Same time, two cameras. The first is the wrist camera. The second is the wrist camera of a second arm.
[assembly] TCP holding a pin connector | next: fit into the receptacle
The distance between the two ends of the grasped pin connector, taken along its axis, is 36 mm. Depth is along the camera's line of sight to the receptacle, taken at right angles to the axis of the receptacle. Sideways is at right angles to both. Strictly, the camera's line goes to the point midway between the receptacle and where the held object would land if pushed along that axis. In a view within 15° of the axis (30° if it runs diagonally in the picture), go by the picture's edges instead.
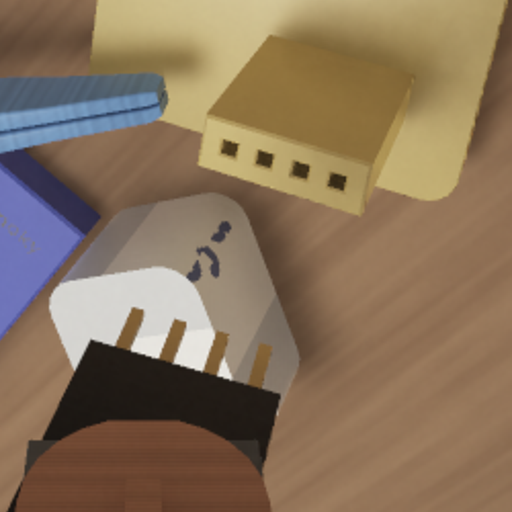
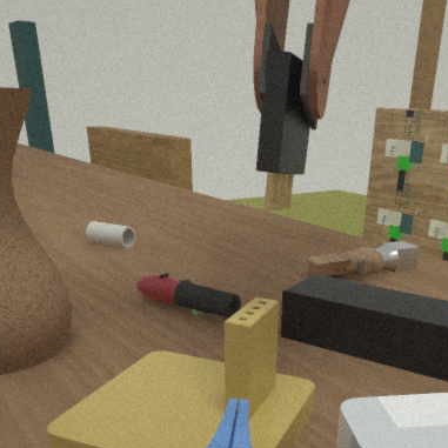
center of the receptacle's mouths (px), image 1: (282, 165)
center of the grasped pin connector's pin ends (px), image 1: (200, 331)
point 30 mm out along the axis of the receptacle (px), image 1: (211, 281)
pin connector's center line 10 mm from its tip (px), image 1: (180, 388)
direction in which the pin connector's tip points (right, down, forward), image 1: [0.27, -0.39, 0.88]
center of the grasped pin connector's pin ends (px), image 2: (277, 209)
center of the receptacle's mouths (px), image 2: (252, 310)
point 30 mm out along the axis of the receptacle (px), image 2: (254, 208)
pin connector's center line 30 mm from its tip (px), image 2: (290, 86)
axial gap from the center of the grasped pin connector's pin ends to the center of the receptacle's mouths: 30 mm
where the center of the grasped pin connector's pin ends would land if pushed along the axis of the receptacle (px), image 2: (274, 313)
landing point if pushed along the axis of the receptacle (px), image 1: (272, 208)
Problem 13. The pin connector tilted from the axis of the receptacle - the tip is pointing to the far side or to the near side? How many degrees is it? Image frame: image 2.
near side, 5 degrees
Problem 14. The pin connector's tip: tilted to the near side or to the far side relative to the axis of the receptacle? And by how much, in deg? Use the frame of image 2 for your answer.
near side, 5 degrees
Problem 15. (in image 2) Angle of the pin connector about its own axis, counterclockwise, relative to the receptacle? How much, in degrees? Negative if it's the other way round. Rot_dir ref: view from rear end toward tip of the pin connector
0
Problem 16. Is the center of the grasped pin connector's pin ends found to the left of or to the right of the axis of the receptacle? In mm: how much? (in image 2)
right, 6 mm
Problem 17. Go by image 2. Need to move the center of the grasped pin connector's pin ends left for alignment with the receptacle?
yes
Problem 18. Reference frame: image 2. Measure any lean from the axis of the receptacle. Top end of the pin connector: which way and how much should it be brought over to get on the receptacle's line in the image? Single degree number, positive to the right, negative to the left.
-5°
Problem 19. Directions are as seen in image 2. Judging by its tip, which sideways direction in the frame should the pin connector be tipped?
Right
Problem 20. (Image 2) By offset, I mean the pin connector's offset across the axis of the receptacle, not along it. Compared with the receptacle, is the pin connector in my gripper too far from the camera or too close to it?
It's too close to the camera.
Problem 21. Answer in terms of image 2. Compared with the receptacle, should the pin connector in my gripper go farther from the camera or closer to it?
It should go farther from the camera.
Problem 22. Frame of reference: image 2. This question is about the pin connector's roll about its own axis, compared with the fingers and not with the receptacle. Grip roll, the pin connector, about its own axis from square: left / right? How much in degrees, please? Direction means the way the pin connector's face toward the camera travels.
left, 8 degrees
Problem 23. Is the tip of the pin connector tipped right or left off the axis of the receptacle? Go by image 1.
left
